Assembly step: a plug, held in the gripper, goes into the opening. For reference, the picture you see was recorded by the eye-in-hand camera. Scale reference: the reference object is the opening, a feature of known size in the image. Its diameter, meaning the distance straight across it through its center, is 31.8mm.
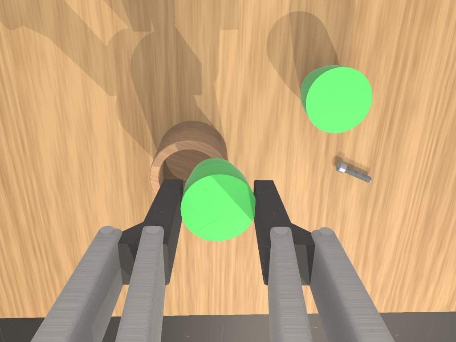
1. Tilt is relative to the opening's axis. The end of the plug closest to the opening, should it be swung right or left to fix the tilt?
It should be swung right.
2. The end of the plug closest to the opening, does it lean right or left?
It leans left.
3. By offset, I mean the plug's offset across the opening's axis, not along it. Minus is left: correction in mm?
-13 mm
